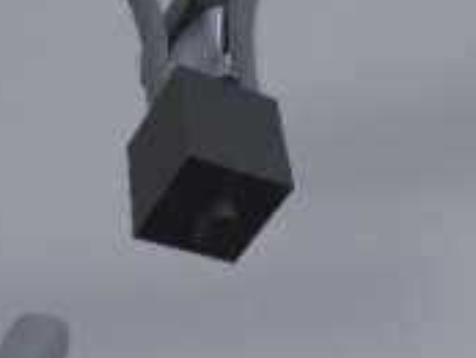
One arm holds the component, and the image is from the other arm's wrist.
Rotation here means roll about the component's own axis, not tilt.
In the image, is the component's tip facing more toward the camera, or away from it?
Toward
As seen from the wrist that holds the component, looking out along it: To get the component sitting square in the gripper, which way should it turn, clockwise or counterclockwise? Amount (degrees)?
Clockwise, 28°
